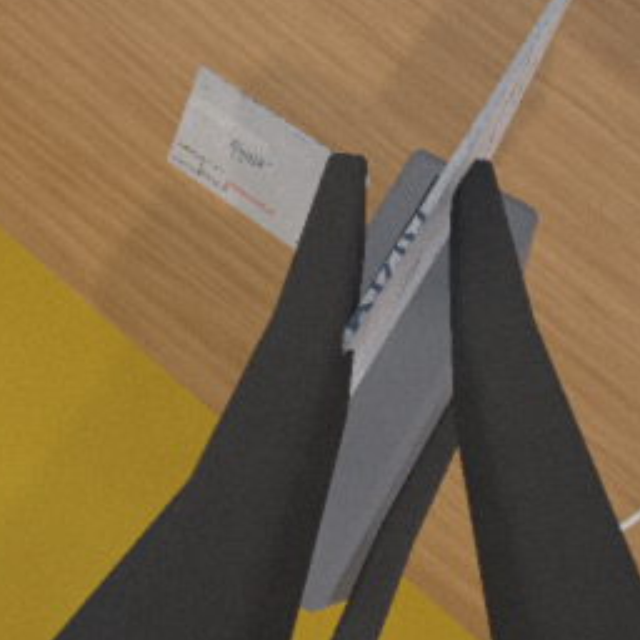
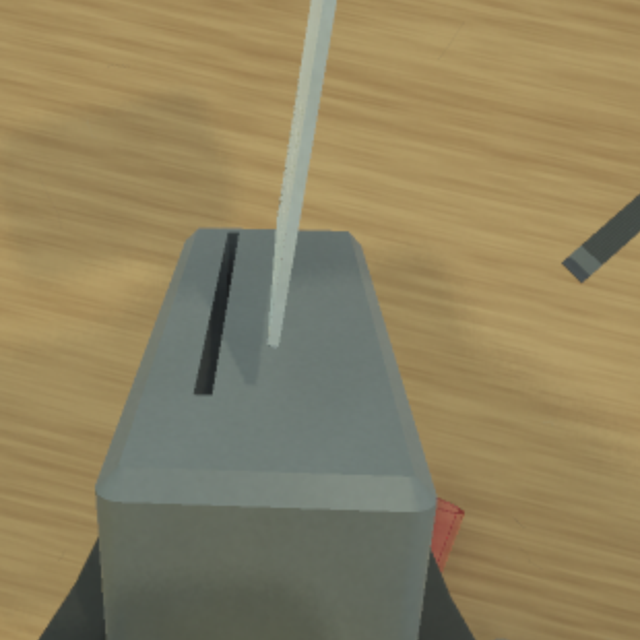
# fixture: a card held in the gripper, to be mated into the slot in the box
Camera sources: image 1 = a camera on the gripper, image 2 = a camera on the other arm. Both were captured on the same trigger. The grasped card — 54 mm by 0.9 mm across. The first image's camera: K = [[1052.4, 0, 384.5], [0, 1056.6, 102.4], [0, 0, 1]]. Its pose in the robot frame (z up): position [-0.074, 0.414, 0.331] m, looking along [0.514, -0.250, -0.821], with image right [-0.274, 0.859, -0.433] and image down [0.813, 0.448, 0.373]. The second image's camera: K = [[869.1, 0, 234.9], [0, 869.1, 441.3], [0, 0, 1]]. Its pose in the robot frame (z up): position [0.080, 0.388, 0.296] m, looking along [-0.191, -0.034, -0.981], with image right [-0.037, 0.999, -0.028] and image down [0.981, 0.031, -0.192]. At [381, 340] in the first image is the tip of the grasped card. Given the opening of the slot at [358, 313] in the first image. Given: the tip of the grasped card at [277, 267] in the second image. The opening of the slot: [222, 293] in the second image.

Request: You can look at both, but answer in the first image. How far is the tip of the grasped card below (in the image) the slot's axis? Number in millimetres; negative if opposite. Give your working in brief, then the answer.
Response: Tip at [381, 340], slot at [358, 313]
Gap along the axis ≈ 3.9 mm
Pushed straight in, it lands at [383, 344]
Its miss has a component of 31.3 px toward the bottom of the picture
Scale that way ≈ 6.11 px/mm
Offset = 31.3 / 6.11 = 5.1 mm
Answer: 5.1
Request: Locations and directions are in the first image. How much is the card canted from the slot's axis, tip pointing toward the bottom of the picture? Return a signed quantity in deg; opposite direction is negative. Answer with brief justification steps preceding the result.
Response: Tip at [381, 340]
50 mm back along its center line: [411, 266]
If it were straight, that would be at [355, 257]
The difference has a component of 8.8 px toward the bottom of the picture
At about 8.41 px/mm, that's 8.8 / 8.41 = 1.0 mm
Its rear end leans asin(1.0 / 50) = 1° that way, so its tip points toward the top of the picture
Answer: -1
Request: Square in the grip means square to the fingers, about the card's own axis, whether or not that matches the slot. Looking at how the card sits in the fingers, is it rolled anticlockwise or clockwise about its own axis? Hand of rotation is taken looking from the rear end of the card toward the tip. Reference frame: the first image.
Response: Clockwise
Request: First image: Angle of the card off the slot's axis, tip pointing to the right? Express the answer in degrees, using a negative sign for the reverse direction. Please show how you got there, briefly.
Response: Tip at [381, 340]
50 mm back along its center line: [411, 266]
If it were straight, that would be at [355, 257]
The difference has a component of 56.3 px to the right
At about 8.56 px/mm, that's 56.3 / 8.56 = 6.6 mm
Its rear end leans asin(6.6 / 50) = 8° that way, so its tip points to the left
Answer: -8
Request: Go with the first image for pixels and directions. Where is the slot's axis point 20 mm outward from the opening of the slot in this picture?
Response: [347, 284]
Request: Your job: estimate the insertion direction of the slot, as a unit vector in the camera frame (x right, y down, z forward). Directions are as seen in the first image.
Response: [0.06, 0.40, 0.92]
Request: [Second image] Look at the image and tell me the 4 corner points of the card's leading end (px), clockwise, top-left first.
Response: [276, 221], [283, 222], [278, 343], [267, 341]
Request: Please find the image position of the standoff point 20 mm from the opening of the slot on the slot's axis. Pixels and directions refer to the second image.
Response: [222, 105]
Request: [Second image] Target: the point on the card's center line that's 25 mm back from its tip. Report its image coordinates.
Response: [318, 13]
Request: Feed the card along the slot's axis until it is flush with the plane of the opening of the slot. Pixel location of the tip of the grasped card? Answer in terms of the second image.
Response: [276, 301]
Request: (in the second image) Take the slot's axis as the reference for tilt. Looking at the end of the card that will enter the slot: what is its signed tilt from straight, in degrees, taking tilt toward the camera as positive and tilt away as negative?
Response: 3°
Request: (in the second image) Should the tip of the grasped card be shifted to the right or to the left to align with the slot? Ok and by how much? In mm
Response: Left, 6.1 mm
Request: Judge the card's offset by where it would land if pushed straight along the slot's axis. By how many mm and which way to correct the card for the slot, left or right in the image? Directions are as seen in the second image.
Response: 6.1 mm left
